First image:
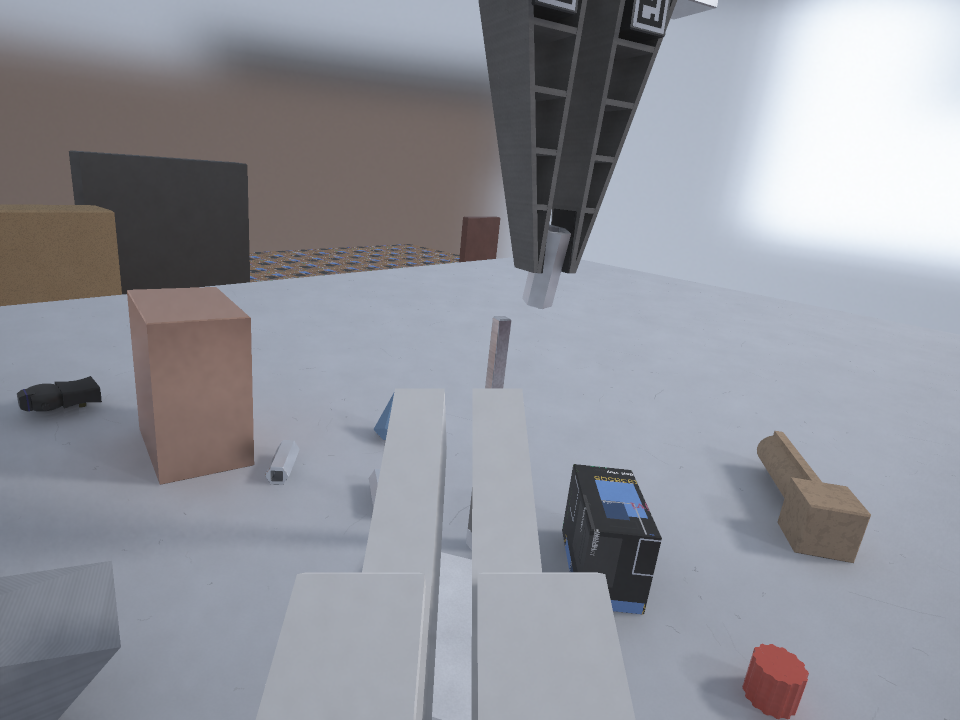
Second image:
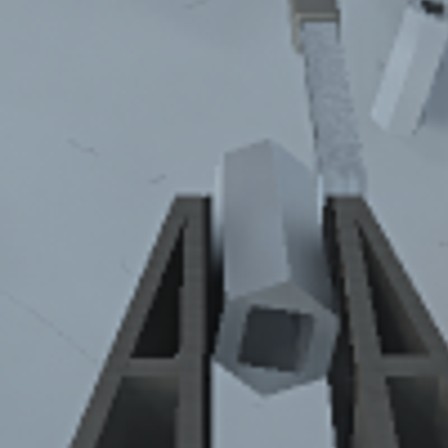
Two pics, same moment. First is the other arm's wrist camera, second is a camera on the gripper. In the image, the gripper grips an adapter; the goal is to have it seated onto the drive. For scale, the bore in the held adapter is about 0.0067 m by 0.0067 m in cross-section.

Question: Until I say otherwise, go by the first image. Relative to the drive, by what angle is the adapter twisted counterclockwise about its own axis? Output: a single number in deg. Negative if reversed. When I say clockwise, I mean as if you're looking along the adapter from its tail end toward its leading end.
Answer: -11
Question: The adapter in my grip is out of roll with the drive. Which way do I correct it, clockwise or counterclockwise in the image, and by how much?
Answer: Counterclockwise, by 11°.
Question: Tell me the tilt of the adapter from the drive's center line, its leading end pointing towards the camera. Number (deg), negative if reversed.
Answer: -10
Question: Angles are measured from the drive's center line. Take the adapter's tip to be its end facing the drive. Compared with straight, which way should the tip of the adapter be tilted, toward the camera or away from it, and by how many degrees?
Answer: Toward the camera, 10°
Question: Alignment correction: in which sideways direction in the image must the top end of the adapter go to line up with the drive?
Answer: Left
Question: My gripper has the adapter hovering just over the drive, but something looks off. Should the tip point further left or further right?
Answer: Further right.
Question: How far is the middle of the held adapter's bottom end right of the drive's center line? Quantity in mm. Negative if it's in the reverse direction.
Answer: 14.1
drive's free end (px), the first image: (502, 317)
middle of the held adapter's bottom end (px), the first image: (536, 302)
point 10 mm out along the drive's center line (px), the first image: (504, 295)
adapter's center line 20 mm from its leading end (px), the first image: (547, 259)
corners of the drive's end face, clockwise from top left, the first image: (494, 316), (504, 315), (510, 318), (500, 319)
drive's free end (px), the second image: (341, 194)
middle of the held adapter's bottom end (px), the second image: (260, 184)
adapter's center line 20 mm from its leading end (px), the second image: (269, 270)
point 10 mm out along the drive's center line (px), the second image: (349, 245)
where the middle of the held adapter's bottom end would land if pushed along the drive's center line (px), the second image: (258, 144)
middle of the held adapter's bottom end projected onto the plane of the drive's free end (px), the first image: (534, 321)
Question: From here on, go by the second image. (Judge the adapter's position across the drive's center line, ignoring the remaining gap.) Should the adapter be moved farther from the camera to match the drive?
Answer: Yes
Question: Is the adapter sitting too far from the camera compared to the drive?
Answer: No
